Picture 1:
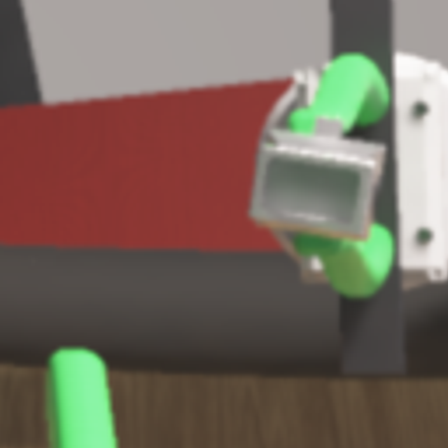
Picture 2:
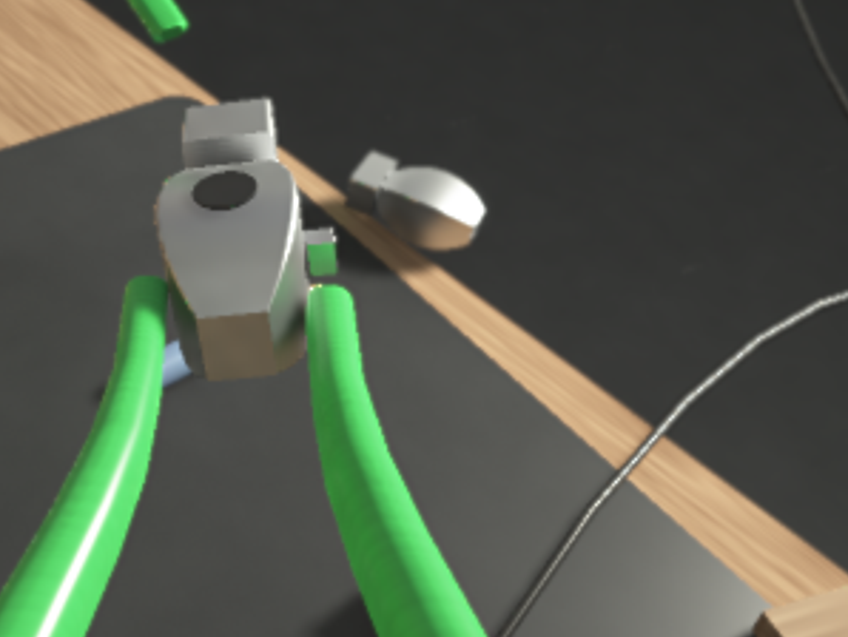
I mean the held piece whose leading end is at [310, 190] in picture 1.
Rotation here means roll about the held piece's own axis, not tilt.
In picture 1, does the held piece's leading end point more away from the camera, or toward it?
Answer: Toward
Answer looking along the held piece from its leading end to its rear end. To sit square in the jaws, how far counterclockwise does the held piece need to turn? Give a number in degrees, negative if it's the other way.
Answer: 11
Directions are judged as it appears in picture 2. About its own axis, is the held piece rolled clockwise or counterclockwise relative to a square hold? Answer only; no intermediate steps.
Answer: Counterclockwise
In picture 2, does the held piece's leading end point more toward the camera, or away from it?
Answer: Away
